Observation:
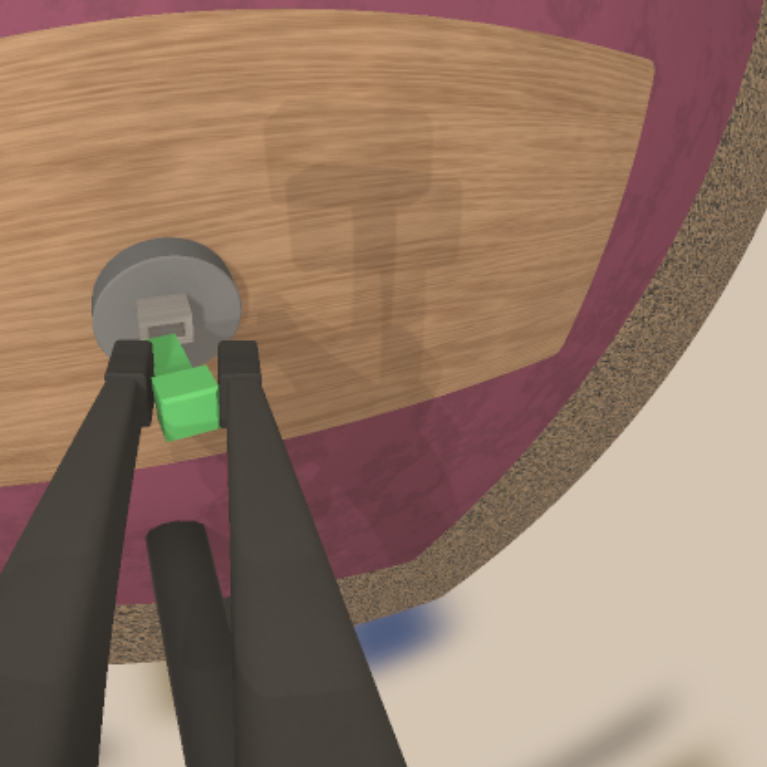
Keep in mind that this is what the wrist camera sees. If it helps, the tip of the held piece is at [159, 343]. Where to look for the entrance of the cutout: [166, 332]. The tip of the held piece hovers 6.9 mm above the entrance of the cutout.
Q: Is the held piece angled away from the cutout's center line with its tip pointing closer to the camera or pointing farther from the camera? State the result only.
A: Farther
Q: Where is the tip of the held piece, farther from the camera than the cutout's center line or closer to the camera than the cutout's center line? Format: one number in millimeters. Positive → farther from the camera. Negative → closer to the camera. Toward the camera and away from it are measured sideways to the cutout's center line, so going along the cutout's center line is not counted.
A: -2
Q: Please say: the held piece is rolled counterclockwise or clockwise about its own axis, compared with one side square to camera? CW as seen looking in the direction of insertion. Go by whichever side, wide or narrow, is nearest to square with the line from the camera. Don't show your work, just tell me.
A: Clockwise
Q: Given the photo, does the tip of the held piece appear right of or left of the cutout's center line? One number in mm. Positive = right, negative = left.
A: -3
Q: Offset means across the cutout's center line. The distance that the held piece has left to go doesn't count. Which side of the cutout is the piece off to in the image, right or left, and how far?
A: Left, 3 mm
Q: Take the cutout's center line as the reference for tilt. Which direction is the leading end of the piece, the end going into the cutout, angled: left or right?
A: left
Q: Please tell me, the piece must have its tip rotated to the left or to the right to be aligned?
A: To the right.
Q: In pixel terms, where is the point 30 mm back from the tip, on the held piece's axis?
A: [185, 401]
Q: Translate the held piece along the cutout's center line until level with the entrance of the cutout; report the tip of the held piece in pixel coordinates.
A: [156, 330]
